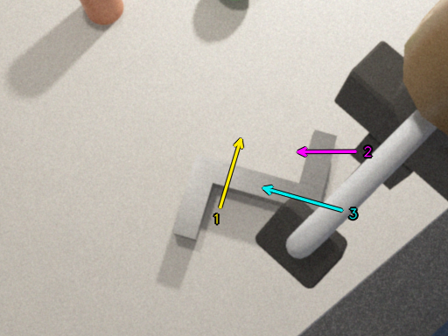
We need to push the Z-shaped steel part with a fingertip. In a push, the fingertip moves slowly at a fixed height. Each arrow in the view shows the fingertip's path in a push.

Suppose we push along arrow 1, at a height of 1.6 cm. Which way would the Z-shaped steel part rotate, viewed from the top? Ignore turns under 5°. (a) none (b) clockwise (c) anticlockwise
b
